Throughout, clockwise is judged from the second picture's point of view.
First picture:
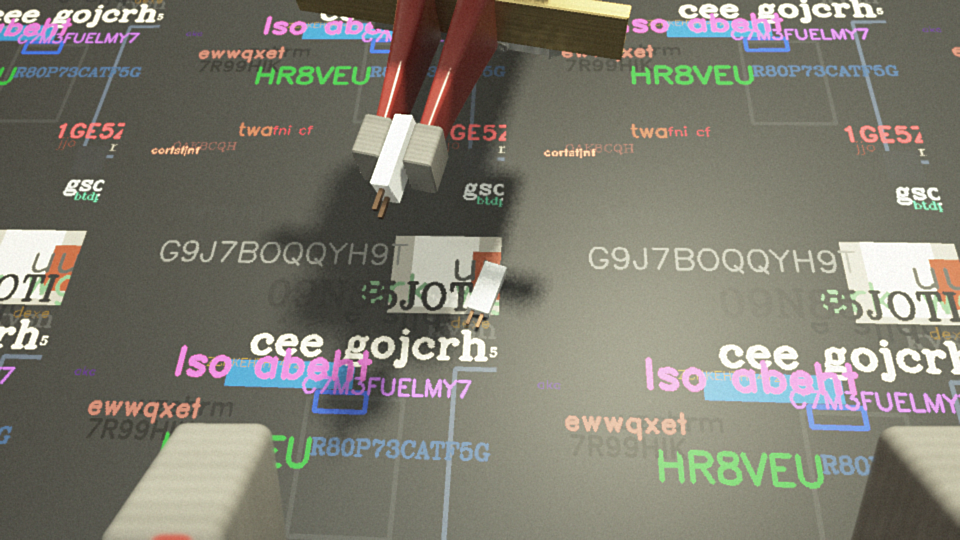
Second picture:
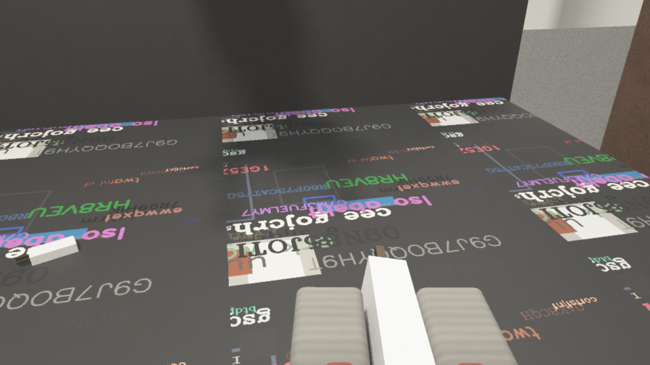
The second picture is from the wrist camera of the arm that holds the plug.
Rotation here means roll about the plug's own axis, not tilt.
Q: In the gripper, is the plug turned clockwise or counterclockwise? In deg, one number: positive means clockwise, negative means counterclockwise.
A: +8.5

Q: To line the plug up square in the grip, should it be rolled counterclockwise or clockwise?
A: counterclockwise
